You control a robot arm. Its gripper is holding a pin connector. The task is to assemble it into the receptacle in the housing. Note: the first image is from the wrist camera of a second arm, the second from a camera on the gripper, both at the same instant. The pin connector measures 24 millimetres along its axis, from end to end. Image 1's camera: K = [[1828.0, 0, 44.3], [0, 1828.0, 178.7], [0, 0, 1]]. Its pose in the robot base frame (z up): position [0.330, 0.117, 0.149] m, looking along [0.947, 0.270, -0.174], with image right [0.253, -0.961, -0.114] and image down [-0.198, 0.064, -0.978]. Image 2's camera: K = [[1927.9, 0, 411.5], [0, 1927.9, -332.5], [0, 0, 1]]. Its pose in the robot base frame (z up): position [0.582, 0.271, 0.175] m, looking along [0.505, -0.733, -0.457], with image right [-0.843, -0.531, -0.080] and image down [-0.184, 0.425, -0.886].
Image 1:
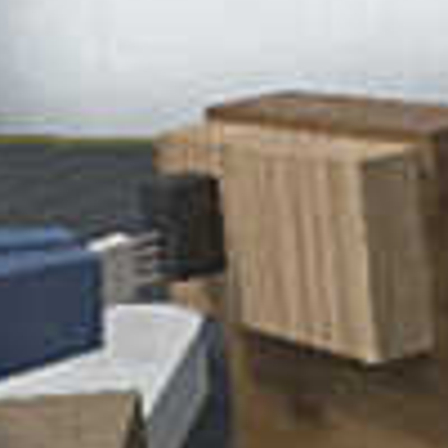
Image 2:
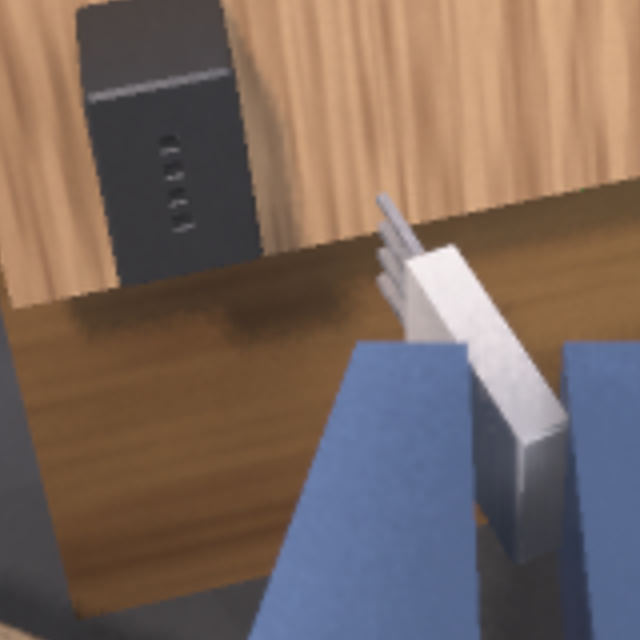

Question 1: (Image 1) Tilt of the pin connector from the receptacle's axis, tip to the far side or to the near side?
far side
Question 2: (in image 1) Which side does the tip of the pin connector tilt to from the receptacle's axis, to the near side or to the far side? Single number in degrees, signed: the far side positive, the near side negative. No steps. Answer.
12
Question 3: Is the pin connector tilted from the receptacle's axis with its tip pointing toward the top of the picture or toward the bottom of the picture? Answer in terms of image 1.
up
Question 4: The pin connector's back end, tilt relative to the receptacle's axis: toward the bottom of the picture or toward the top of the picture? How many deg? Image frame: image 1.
5° down
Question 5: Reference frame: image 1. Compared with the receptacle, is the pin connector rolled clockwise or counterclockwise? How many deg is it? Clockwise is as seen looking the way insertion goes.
5° clockwise
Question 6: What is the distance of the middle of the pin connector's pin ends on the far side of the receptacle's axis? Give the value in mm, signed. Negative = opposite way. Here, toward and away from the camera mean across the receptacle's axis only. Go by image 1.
-13
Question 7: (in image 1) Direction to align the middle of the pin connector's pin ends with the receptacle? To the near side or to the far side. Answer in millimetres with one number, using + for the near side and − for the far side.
-13
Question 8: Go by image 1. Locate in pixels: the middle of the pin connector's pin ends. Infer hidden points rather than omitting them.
(157, 255)
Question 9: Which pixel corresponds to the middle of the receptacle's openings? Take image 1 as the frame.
(158, 231)
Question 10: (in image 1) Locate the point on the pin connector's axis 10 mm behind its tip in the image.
(118, 269)
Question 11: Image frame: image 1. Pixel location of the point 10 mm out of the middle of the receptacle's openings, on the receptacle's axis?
(113, 242)
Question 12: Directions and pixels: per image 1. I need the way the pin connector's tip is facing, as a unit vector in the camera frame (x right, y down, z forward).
[0.73, -0.23, 0.64]
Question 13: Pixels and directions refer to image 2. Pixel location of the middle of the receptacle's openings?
(176, 183)
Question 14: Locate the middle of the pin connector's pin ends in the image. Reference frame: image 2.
(381, 238)
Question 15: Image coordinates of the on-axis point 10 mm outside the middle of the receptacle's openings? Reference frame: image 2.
(190, 278)
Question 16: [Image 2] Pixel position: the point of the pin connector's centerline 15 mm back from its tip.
(475, 387)
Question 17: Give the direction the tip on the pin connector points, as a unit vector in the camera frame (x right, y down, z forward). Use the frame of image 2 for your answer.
[-0.42, -0.41, 0.81]
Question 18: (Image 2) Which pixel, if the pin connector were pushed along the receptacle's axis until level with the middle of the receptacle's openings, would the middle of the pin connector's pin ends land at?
(358, 154)
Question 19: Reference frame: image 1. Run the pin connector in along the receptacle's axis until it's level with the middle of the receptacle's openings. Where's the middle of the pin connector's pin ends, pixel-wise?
(199, 245)
